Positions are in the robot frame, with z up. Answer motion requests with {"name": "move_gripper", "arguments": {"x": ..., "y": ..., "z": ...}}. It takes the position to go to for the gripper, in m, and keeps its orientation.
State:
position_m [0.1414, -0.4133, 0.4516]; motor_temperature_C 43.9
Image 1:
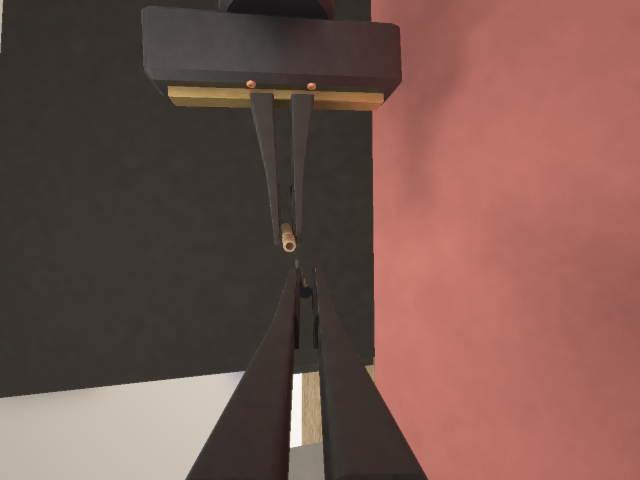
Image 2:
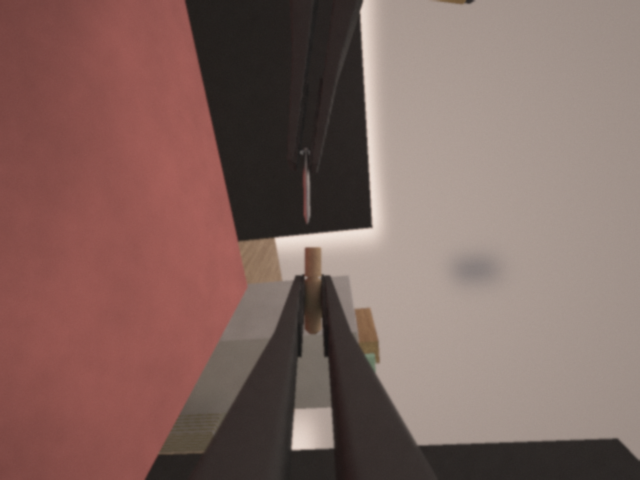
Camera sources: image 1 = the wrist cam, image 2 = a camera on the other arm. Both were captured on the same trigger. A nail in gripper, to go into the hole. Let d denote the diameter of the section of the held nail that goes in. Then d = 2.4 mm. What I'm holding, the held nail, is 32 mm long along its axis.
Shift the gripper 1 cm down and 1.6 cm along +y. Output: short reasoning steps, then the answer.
Now at [0.1414, -0.4133, 0.4516]
Move by [0.0000, 0.0160, -0.0100]
x: 0.1414 + 0.0000 = 0.1414
y: -0.4133 + 0.0160 = -0.3973
z: 0.4516 - 0.0100 = 0.4416
Answer: {"name": "move_gripper", "arguments": {"x": 0.1414, "y": -0.3973, "z": 0.4416}}
